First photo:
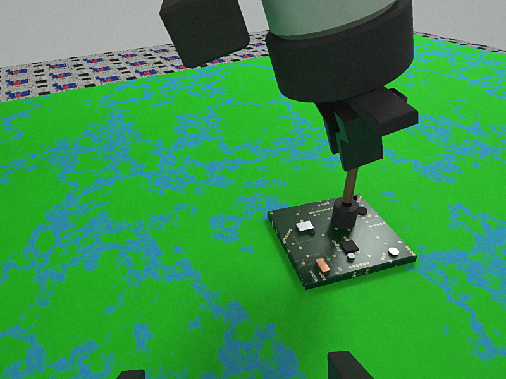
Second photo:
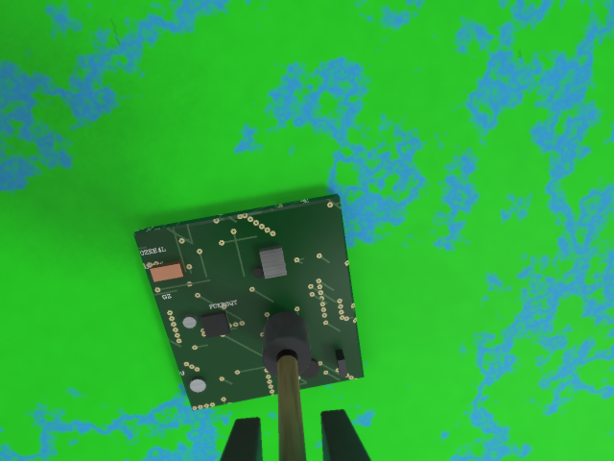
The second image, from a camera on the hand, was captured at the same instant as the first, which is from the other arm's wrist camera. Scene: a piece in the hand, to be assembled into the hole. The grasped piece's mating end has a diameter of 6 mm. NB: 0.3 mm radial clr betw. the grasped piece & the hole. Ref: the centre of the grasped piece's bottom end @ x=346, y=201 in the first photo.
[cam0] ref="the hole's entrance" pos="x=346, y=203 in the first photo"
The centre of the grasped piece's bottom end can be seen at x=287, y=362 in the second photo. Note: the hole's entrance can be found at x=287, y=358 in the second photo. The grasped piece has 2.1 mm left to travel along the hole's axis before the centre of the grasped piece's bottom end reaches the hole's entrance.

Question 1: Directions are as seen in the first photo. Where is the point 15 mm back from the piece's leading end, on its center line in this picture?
x=350, y=181

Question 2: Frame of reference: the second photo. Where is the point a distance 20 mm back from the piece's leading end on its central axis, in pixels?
x=290, y=413

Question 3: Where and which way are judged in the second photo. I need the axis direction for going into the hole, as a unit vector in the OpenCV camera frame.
[-0.09, -0.31, 0.95]

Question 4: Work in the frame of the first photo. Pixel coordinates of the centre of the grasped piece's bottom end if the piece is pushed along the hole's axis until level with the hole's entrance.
x=346, y=203

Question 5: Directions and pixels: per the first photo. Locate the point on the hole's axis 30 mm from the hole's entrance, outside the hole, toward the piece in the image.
x=354, y=162

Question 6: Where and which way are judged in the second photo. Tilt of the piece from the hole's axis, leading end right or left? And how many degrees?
0 degrees

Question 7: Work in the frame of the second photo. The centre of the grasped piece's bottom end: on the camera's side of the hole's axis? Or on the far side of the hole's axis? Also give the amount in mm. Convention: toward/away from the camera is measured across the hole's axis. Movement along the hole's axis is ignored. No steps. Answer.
0.1 mm to the camera's side

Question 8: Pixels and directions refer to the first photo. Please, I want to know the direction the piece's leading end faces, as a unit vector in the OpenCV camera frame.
[0.01, 0.81, 0.59]

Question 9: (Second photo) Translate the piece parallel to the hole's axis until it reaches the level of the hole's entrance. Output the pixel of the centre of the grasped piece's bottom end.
x=287, y=357
